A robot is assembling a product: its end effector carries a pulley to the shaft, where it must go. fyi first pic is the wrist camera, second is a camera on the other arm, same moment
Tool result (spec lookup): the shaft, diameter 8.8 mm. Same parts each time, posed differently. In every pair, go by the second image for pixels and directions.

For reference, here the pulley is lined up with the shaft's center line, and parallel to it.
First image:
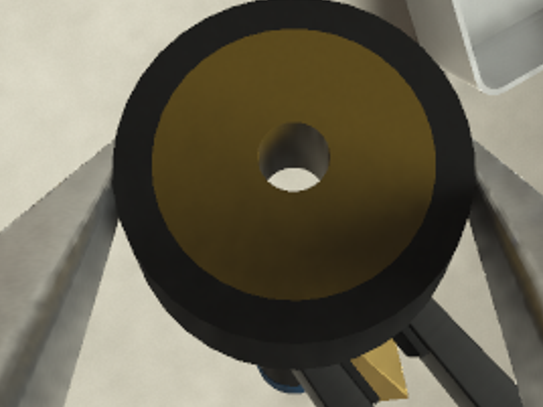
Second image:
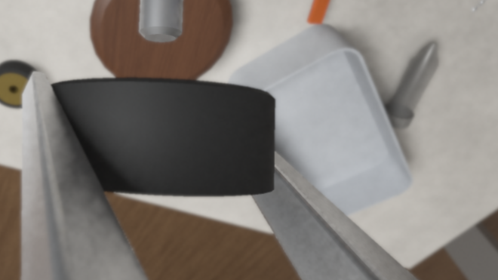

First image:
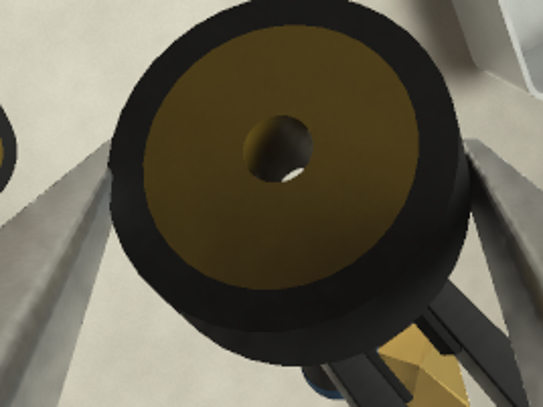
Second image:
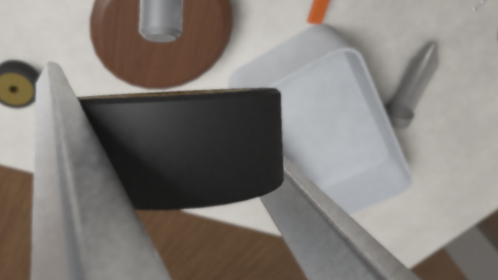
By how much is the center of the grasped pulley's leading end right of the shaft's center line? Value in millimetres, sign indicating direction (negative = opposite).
1

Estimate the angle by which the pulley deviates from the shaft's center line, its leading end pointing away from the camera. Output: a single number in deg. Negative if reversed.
-8

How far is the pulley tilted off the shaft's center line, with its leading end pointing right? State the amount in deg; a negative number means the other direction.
-5
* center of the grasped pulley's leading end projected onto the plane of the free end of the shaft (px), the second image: (165, 39)

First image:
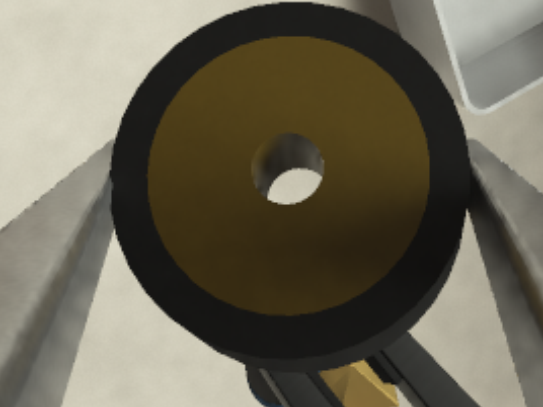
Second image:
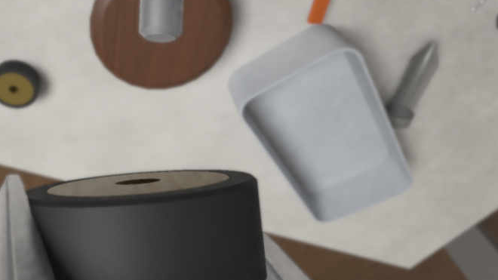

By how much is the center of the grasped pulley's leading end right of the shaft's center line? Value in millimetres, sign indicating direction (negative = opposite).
-3

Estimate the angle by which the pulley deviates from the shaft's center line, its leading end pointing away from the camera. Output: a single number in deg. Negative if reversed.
0

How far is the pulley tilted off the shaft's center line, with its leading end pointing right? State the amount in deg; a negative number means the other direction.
-7
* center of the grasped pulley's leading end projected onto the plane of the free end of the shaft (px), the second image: (144, 35)

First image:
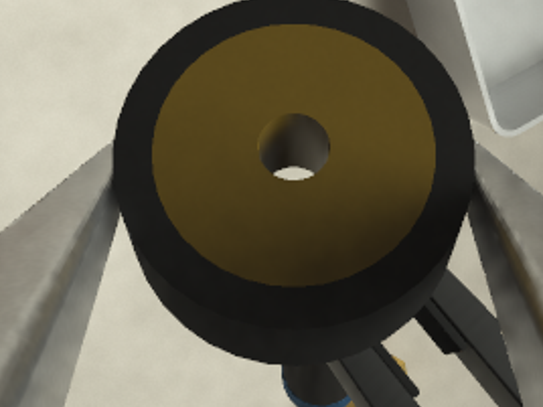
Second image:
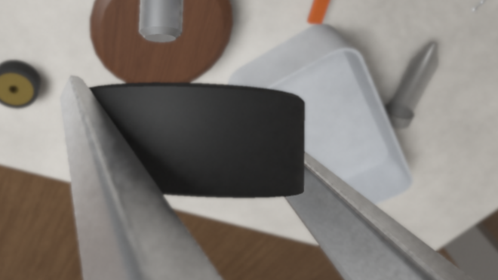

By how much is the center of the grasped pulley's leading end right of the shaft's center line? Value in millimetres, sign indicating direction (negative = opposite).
6

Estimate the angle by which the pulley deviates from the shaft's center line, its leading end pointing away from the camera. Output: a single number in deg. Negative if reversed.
0

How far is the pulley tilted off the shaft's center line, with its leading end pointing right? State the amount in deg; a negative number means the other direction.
0
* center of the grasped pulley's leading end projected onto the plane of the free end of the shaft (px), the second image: (189, 41)
